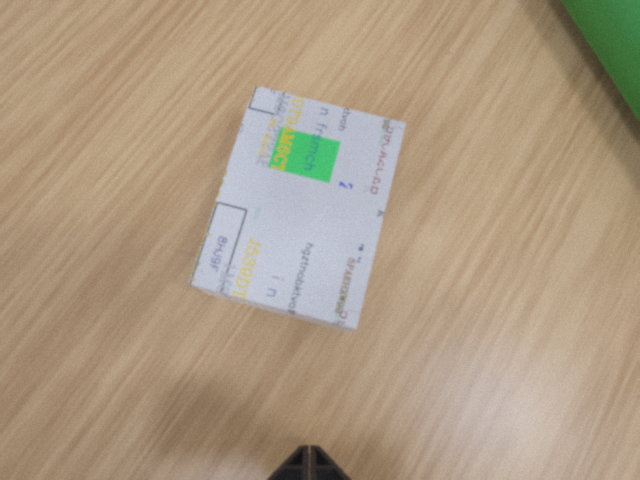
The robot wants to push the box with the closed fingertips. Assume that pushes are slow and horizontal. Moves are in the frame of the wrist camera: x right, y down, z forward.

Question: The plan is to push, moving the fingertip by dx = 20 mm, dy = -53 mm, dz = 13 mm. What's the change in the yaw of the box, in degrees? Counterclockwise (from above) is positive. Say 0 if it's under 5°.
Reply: 21
